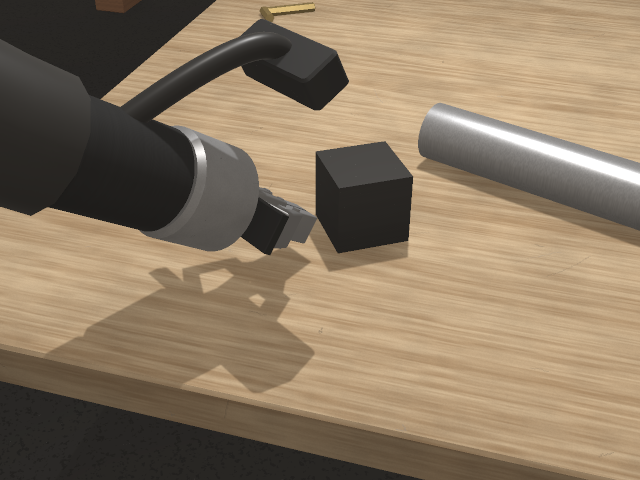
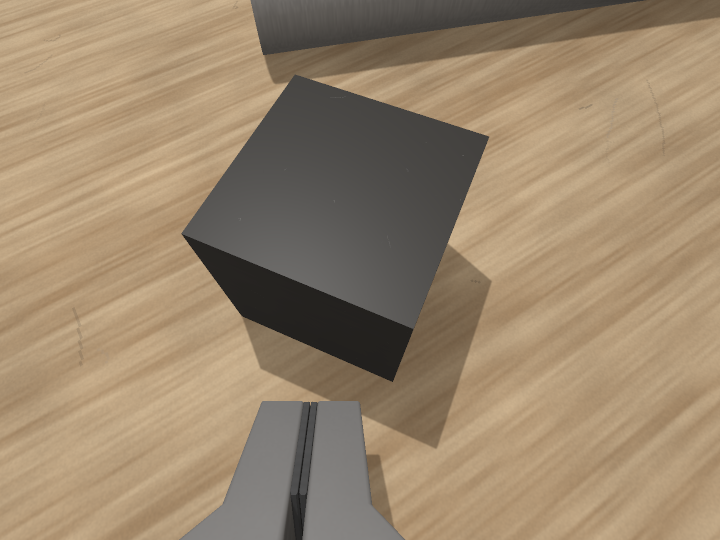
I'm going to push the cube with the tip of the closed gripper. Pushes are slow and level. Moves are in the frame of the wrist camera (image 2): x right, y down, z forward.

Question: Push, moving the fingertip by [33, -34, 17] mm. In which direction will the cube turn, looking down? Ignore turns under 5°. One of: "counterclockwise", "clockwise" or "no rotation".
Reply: counterclockwise
